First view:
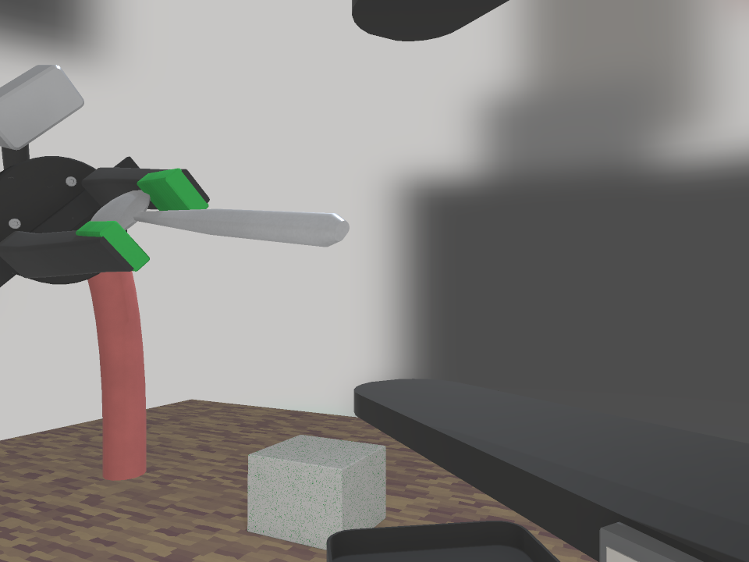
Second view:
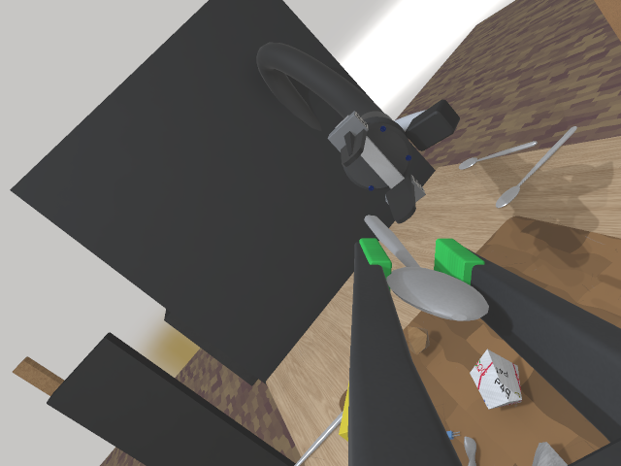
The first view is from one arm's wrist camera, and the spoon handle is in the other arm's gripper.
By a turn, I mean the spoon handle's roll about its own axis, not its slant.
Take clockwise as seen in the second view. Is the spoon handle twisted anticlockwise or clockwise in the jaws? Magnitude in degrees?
clockwise, 6°
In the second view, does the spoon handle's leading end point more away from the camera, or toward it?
away
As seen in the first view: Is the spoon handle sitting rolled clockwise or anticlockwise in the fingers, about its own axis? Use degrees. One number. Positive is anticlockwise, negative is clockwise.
6
